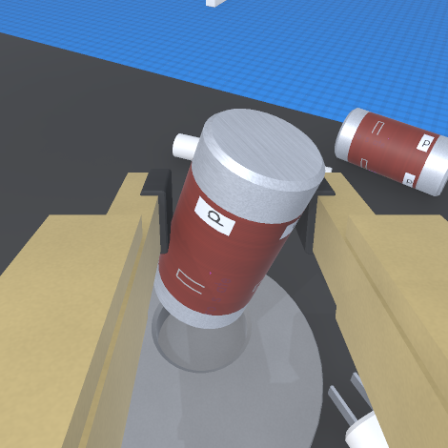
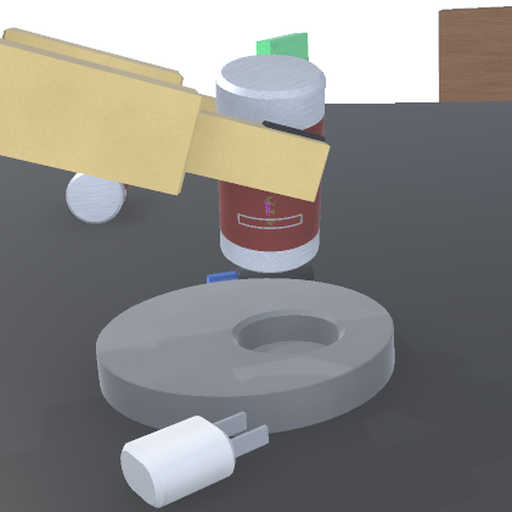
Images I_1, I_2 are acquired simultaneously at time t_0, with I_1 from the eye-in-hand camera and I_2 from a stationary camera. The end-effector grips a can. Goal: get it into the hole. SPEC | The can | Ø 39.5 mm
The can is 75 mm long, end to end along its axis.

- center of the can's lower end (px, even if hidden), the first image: [200, 286]
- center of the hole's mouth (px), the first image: [201, 323]
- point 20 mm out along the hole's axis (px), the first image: [201, 298]
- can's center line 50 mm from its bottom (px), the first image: [240, 199]
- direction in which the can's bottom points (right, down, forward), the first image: [-0.29, 0.75, 0.60]
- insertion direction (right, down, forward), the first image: [0.00, 0.77, 0.63]
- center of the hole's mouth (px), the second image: [288, 330]
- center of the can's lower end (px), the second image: [269, 247]
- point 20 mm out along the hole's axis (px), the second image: [285, 284]
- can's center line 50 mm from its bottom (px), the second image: [270, 134]
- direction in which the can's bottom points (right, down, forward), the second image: [-0.01, 0.86, 0.51]
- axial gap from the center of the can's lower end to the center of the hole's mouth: 36.3 mm
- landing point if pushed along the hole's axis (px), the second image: [274, 332]
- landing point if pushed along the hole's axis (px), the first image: [201, 334]
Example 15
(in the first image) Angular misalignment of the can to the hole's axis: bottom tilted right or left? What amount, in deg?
left, 17°
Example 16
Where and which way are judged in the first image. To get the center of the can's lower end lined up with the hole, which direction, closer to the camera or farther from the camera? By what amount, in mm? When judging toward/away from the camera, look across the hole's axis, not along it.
farther, 5.6 mm
